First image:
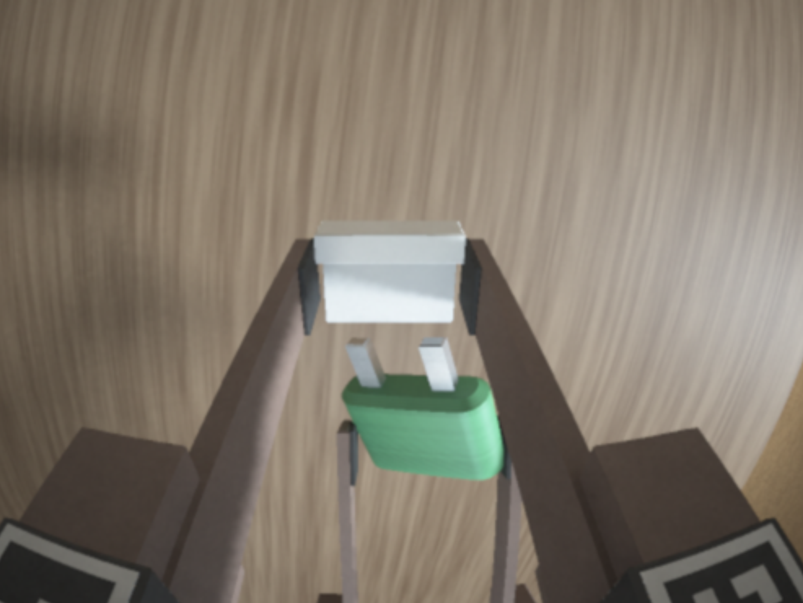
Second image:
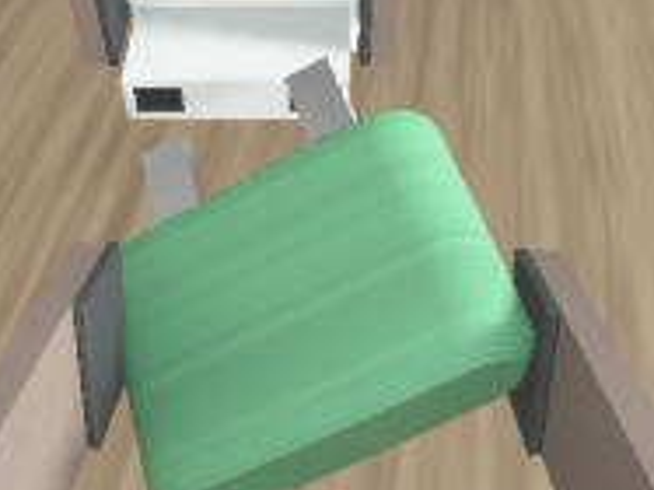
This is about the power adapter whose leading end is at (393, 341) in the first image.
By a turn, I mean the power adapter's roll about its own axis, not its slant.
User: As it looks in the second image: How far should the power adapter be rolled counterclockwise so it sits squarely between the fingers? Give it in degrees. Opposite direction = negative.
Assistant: -24
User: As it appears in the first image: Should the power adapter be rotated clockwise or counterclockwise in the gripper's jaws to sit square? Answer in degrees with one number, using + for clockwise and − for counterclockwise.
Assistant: -24
